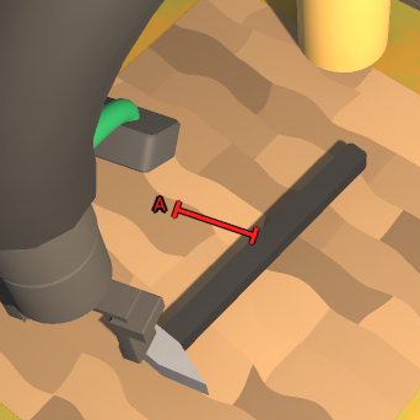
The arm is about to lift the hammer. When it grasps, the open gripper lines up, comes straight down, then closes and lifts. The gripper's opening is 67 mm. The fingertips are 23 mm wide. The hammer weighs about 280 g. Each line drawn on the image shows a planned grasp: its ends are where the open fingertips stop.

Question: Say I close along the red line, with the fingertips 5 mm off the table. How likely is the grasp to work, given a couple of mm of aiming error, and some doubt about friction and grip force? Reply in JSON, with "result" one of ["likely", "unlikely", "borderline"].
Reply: {"result": "unlikely"}
